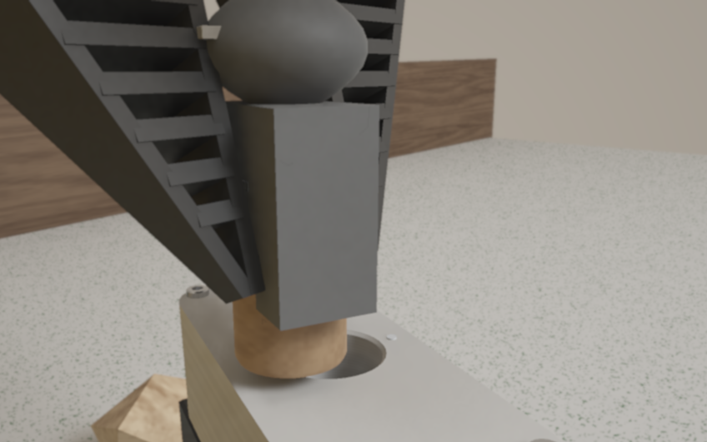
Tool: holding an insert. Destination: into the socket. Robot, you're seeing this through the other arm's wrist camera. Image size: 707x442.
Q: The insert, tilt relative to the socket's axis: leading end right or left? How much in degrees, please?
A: left, 0.5°

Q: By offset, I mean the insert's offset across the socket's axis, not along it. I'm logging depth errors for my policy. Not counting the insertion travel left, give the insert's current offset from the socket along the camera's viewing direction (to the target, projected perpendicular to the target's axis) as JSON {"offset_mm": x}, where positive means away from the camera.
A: {"offset_mm": -7.3}

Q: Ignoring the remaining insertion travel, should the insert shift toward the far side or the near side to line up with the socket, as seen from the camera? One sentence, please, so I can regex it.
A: It should shift toward the far side.

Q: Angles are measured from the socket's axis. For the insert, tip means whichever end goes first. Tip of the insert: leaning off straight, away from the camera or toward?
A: Toward

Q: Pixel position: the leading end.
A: (291, 354)

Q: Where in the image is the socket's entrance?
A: (329, 351)

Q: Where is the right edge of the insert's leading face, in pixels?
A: (344, 353)

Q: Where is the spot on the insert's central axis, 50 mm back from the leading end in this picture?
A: (284, 71)

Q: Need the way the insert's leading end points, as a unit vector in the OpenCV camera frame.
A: [0.01, 0.97, 0.25]

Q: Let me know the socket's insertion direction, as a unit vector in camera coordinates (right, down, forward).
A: [0.02, 0.96, 0.29]

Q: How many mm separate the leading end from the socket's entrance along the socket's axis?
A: 3.3 mm

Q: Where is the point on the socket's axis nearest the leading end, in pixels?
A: (329, 336)

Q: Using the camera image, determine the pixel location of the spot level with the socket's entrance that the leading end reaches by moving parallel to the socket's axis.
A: (291, 370)
